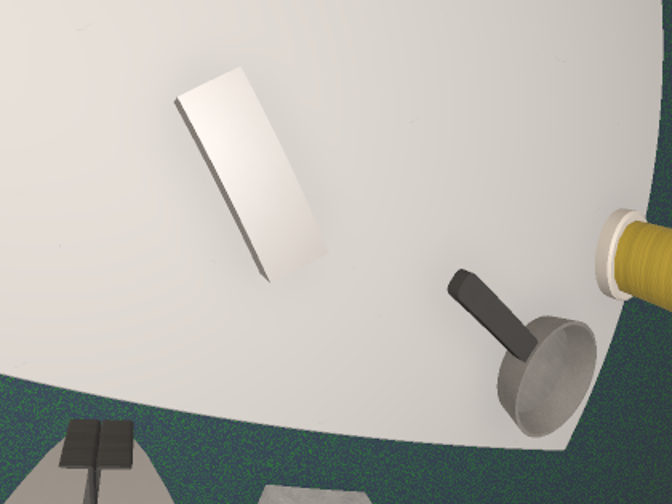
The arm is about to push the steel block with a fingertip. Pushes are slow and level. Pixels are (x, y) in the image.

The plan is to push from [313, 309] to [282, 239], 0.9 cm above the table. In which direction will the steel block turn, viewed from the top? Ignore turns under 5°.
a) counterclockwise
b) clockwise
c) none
c
